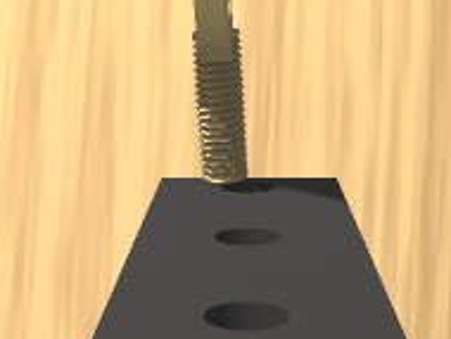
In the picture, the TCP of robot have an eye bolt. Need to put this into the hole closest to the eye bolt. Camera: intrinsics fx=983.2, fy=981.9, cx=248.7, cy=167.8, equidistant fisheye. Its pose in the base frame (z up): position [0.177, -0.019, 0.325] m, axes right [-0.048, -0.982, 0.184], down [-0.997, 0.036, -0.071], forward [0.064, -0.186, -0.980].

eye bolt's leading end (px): (224, 176)
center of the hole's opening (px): (247, 187)
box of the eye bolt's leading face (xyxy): [201, 169, 247, 184]
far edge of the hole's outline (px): (247, 181)
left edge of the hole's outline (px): (220, 187)
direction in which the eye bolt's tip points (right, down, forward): [0.05, 0.95, 0.30]

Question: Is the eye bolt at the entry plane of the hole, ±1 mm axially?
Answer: yes
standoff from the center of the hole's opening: 0.6 mm
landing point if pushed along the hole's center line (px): (224, 180)

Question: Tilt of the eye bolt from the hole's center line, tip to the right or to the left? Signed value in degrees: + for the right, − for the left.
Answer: 3

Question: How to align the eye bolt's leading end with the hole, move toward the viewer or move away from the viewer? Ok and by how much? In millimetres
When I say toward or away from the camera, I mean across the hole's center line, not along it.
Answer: toward, 5.5 mm

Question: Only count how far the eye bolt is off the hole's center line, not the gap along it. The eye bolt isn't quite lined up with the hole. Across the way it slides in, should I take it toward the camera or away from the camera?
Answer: toward

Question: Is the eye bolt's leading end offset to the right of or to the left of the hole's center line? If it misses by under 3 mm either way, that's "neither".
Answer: left

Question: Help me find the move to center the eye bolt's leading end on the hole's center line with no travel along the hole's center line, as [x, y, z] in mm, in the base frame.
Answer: [-1.5, -2.7, 5.9]

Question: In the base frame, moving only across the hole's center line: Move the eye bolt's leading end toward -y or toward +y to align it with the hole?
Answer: -y

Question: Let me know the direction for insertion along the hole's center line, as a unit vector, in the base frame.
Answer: [-0.97, 0.00, -0.26]

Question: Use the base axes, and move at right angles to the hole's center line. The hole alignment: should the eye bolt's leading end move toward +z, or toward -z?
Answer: +z
